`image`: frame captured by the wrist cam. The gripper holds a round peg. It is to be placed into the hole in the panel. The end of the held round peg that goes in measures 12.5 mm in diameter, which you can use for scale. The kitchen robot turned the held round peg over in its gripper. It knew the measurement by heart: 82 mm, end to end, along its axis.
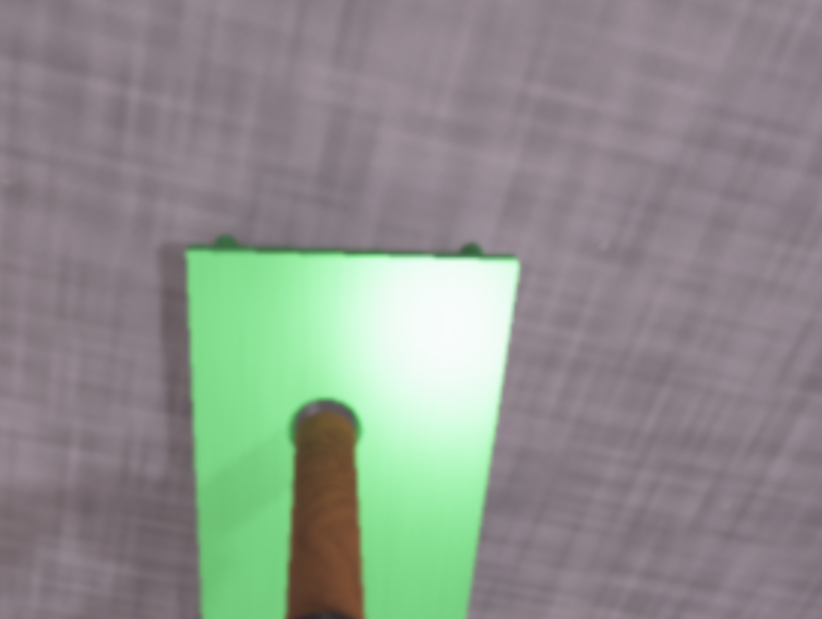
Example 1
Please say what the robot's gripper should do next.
It's lined up and straight, so push it straight in.
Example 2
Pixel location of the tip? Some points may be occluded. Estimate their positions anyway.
(325, 437)
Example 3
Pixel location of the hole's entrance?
(325, 430)
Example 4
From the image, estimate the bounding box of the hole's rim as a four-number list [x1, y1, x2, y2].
[294, 403, 356, 457]
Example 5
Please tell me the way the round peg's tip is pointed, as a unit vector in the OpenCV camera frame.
[0.00, -0.54, 0.84]
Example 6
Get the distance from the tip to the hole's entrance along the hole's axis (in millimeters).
3 mm
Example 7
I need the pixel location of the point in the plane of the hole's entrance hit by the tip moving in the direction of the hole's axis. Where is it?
(325, 430)
